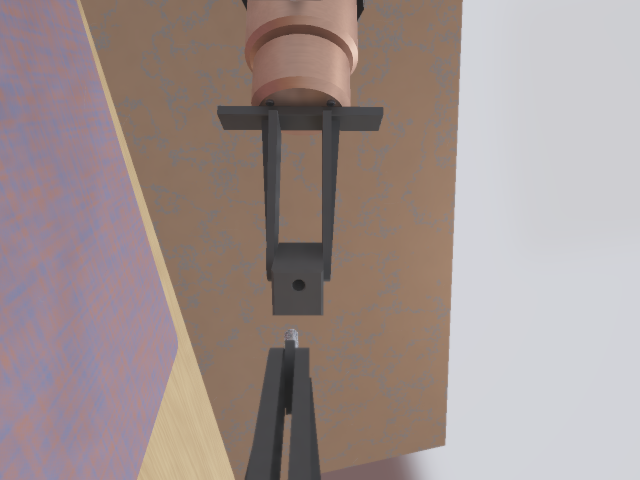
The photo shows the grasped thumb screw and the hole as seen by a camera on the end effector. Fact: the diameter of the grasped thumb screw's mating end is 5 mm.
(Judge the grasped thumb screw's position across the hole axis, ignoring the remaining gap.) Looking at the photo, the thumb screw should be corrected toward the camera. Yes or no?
No
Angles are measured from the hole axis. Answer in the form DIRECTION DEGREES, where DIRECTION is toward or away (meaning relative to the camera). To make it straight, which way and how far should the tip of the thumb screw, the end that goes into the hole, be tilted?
toward 2
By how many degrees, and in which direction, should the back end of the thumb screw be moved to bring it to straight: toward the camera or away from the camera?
2°, away from the camera
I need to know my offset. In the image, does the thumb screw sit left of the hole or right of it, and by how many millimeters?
Left of it, 0.9 mm
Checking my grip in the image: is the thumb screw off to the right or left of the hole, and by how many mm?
Left, 0.9 mm
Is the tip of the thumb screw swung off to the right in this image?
No.
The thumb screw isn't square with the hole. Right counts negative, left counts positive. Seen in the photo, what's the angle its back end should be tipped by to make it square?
3°
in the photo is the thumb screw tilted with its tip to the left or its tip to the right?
left
